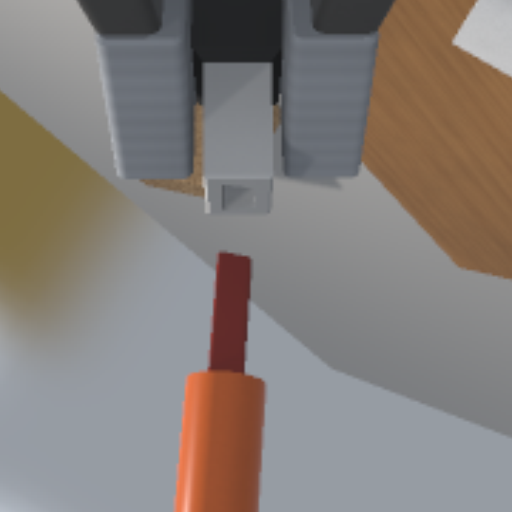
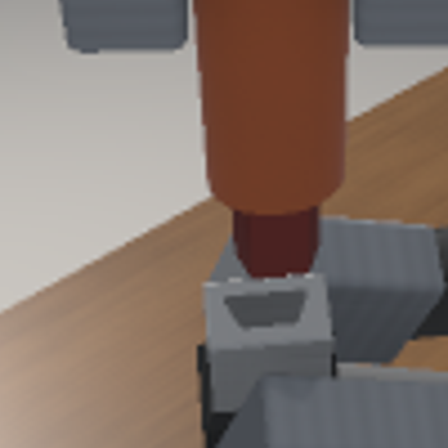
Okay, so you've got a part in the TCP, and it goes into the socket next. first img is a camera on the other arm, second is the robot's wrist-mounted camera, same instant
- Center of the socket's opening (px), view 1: (238, 197)
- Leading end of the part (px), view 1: (235, 262)
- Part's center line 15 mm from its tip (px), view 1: (226, 385)
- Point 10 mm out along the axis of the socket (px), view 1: (239, 273)
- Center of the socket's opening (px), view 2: (267, 309)
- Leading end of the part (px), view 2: (278, 262)
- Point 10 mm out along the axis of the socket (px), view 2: (266, 262)
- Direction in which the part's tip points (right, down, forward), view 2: [0.00, 0.67, 0.74]
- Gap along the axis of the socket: 9.0 mm
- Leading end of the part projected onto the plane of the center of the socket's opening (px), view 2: (279, 304)
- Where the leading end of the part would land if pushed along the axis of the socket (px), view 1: (234, 194)
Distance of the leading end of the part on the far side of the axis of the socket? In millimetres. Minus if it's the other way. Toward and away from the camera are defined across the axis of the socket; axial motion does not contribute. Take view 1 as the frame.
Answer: -1.4
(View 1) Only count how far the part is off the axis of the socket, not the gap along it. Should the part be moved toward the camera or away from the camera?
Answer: away from the camera
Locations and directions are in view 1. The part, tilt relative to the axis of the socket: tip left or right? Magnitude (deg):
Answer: 5° right
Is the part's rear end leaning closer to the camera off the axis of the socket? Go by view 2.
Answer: No
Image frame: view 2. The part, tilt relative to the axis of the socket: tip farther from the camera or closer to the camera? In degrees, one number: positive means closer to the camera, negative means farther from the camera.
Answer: 5
